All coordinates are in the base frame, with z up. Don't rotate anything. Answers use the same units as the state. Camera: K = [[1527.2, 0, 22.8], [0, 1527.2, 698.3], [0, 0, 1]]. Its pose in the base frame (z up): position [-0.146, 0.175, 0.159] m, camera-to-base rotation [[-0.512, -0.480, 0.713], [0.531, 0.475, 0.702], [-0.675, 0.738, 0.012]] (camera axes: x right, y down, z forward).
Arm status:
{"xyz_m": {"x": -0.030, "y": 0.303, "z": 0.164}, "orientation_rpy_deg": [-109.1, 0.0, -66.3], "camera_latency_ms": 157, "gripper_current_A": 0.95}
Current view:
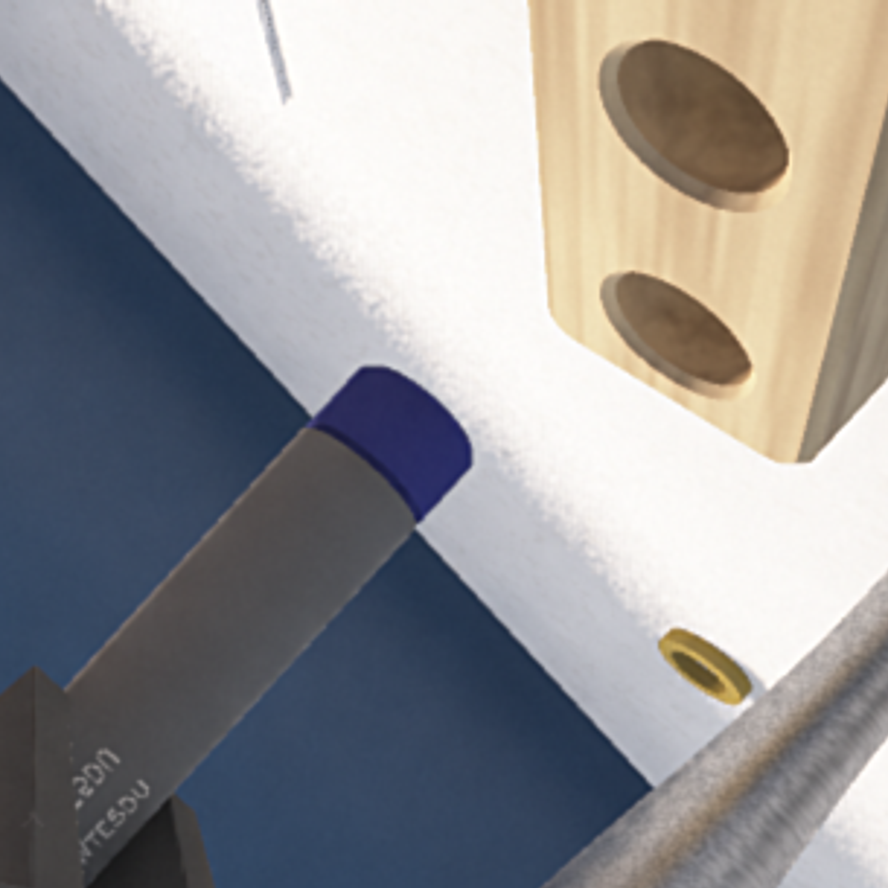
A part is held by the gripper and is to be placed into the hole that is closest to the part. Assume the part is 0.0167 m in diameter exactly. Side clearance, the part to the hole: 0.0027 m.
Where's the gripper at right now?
{"x": -0.030, "y": 0.303, "z": 0.164}
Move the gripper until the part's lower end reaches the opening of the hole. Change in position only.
{"x": -0.001, "y": 0.000, "z": -0.043}
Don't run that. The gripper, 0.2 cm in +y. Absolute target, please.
{"x": -0.030, "y": 0.305, "z": 0.164}
